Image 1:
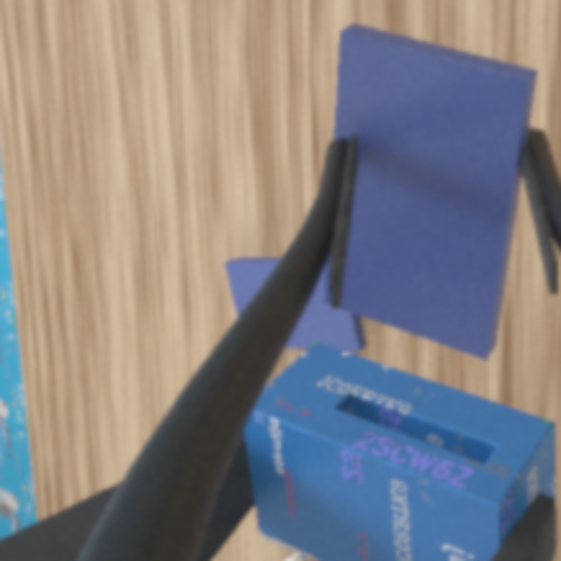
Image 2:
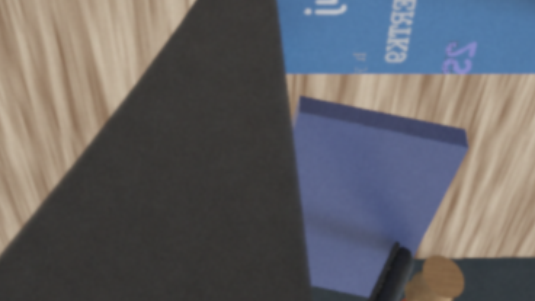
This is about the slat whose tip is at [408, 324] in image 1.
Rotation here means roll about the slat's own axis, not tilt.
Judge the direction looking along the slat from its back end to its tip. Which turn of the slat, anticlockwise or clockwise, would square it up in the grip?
anticlockwise
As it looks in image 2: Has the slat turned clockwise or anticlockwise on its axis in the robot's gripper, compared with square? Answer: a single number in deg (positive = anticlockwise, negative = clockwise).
25
